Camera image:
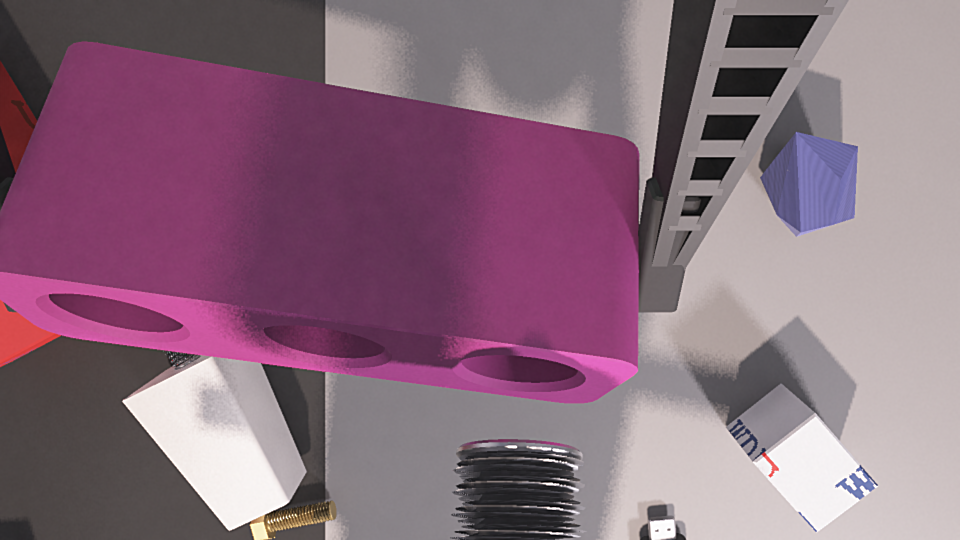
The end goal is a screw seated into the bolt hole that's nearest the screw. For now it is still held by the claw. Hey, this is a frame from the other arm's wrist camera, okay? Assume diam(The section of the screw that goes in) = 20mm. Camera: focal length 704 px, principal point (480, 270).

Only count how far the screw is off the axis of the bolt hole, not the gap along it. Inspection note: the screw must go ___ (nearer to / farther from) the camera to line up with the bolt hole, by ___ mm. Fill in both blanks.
Farther from, 9 mm

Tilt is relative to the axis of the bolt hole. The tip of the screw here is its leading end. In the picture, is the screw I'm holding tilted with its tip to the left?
Yes

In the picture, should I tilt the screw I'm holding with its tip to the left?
No

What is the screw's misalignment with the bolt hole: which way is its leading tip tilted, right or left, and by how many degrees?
Left, 3 degrees

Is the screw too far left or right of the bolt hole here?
right

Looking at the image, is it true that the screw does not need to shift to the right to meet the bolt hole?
Yes
